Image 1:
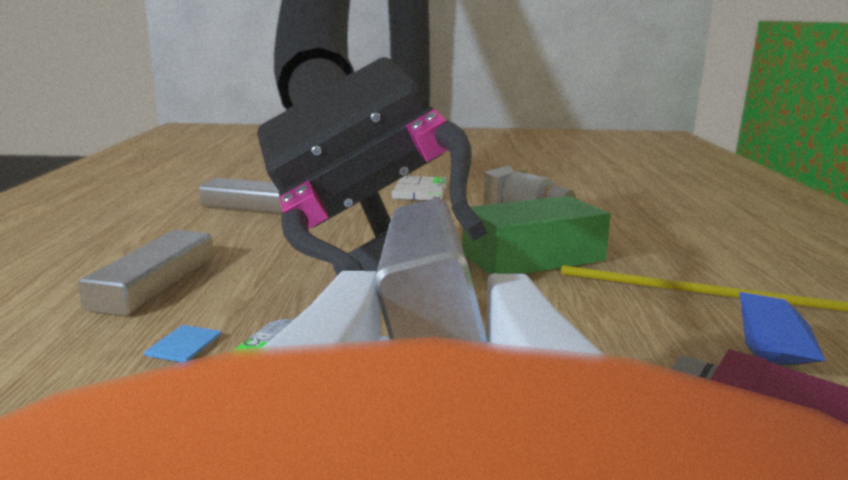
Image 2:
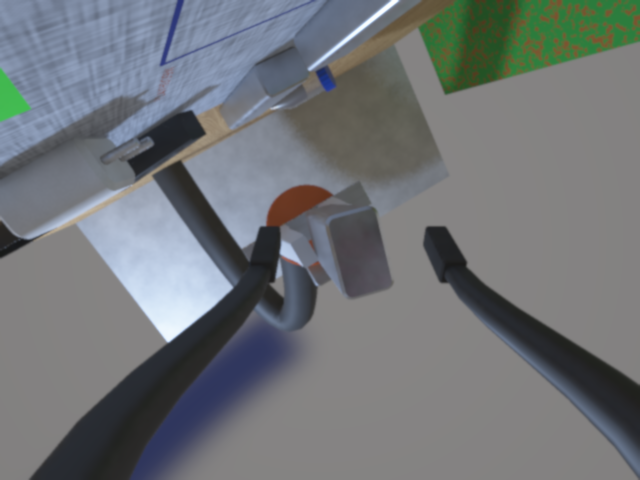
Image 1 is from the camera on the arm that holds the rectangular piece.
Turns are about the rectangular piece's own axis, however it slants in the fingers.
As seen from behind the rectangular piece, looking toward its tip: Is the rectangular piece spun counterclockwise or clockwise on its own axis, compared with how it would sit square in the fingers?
counterclockwise
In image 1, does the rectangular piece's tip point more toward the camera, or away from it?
away
